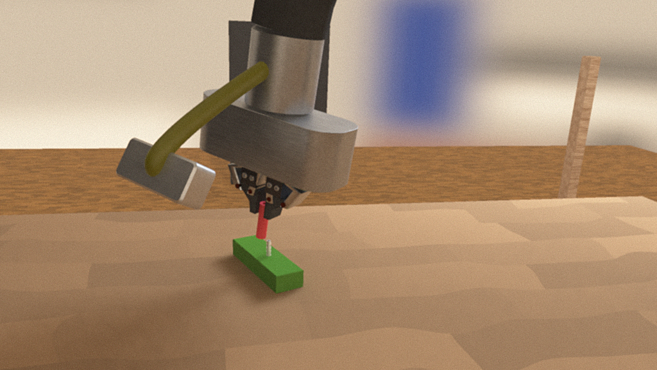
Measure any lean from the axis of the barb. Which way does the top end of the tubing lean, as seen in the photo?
Right

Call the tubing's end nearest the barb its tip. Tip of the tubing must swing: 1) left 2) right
2

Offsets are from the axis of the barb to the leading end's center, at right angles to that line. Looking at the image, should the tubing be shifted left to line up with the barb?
No
